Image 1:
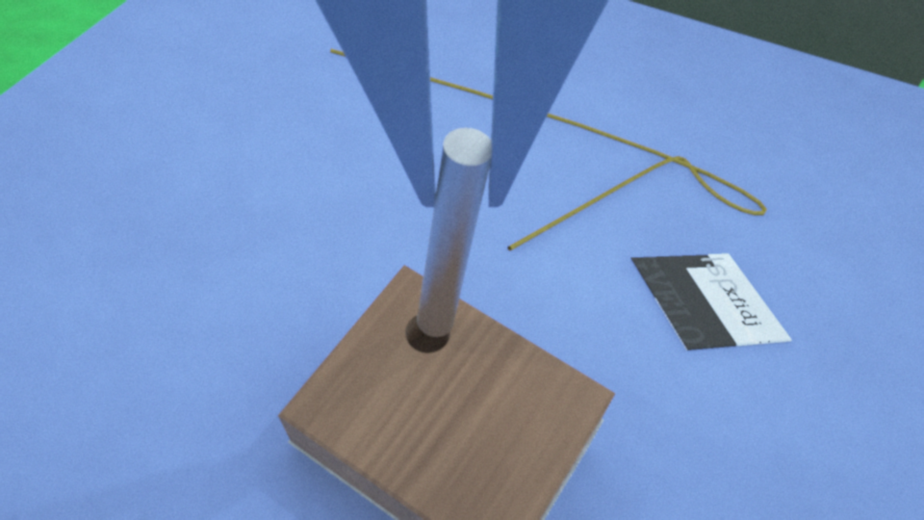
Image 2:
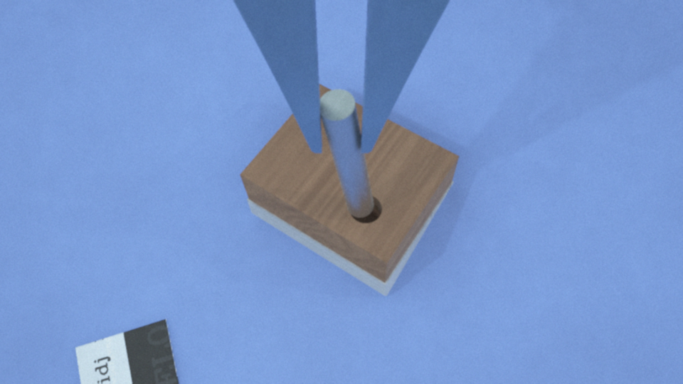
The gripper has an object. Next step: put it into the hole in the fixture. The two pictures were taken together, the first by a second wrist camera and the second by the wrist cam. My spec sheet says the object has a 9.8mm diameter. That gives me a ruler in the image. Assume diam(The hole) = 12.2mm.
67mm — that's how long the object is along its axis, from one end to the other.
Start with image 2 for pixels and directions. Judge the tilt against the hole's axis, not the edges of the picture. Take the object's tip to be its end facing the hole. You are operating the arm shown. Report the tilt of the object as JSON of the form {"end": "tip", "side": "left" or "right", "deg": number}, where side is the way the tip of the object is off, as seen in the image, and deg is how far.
{"end": "tip", "side": "right", "deg": 5}
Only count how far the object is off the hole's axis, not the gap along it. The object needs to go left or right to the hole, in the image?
Right
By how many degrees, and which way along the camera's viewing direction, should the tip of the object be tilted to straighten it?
4° toward the camera
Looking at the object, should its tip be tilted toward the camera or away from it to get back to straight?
toward
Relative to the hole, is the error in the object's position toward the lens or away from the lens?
Toward the lens
